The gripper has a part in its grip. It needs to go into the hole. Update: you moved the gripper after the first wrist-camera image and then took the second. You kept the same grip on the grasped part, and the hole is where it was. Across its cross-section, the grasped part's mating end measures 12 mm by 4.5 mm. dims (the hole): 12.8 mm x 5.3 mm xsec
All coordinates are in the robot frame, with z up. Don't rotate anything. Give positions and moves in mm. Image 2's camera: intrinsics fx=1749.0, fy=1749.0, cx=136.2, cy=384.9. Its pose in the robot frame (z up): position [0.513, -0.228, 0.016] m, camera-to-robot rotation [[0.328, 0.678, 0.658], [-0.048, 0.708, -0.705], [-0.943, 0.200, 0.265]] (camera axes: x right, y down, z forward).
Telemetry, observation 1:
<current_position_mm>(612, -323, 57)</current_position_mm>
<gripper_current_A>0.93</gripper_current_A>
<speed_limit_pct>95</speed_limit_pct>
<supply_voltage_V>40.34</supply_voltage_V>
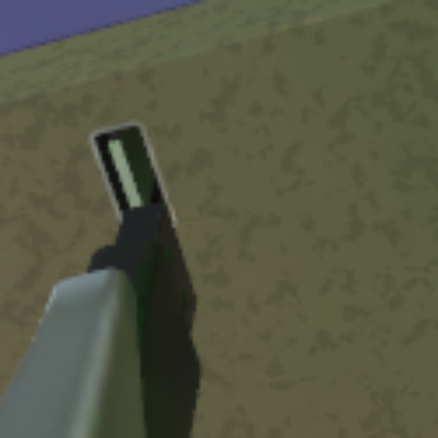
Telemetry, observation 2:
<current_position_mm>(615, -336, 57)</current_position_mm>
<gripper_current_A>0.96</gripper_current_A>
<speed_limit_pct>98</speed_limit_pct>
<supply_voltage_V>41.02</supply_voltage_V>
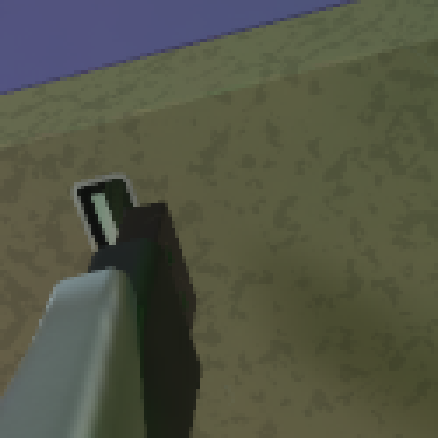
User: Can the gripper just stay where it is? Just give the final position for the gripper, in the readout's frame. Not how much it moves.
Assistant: (615, -336, 57)
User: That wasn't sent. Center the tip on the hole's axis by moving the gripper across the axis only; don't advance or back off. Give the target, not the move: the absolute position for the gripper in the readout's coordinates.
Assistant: (614, -336, 62)
